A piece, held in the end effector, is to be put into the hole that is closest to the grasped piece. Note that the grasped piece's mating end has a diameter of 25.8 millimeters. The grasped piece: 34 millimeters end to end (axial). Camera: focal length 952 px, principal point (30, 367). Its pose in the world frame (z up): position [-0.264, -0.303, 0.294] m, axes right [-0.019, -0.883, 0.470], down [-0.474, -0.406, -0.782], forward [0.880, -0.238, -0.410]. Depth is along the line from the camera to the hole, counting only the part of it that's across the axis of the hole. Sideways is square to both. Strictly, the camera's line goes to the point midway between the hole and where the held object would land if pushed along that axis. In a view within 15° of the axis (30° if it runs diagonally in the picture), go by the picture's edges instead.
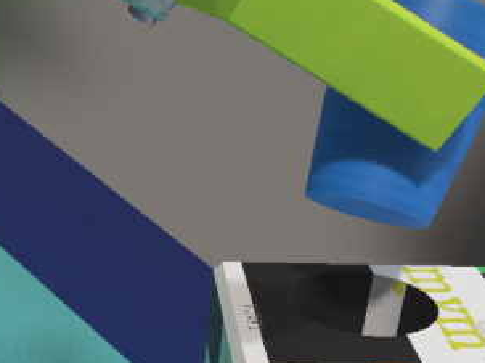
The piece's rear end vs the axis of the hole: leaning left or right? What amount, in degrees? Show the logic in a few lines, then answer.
Leading end at (365, 210)
30 mm back along its center line: (423, 40)
If it were straight, that would be at (396, 31)
The difference has a component of 28.8 px right
At about 6.45 px/mm, that's 28.8 / 6.45 = 4.5 mm
Its rear end leans asin(4.5 / 30) = 9° that way, so its leading end points left
Answer: 9 degrees right

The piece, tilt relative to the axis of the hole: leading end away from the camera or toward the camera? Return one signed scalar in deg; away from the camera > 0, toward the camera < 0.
-29

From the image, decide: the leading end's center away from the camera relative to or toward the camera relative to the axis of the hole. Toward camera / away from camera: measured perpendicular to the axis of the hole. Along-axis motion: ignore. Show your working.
Leading end at (365, 210), hole at (362, 301)
Gap along the axis ≈ 16.6 mm
Pushed straight in, it lands at (350, 296)
Its miss has a component of 3.8 px away from the camera
Scale that way ≈ 2.37 px/mm
Offset = 3.8 / 2.37 = 1.6 mm
Answer: away

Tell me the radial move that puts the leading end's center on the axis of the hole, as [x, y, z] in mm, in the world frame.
[-2.3, -1.4, 0.6]

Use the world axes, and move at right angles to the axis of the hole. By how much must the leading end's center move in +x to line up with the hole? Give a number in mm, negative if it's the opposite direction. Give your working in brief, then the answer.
Move right ≈ 2.3 mm, along [-0.37, -0.82, 0.43]
Move away from the camera ≈ -1.6 mm, along [0.93, -0.31, 0.21]
x: 2.3 × -0.37 + -1.6 × 0.93 = -2.3 mm
Answer: -2.3

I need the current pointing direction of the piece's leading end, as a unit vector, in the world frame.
[-0.35, -0.15, -0.93]

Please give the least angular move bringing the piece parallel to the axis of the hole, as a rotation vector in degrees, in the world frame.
[-19, -21, 10]

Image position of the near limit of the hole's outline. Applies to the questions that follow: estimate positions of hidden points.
(356, 334)

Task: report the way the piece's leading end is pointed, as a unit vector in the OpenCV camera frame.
[-0.29, 0.95, 0.11]
